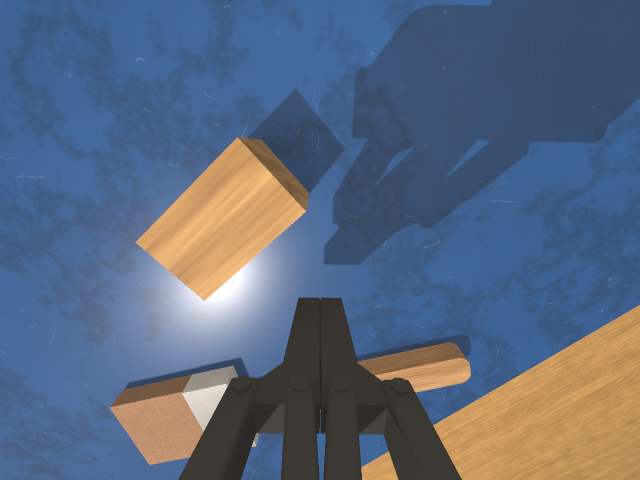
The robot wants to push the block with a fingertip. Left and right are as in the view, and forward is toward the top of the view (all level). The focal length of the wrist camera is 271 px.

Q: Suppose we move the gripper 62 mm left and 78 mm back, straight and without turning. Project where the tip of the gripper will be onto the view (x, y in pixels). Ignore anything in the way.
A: [201, 437]

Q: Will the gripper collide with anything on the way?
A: No.

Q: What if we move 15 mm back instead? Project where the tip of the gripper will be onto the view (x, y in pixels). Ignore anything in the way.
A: [319, 336]

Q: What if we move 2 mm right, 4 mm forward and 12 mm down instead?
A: [324, 285]
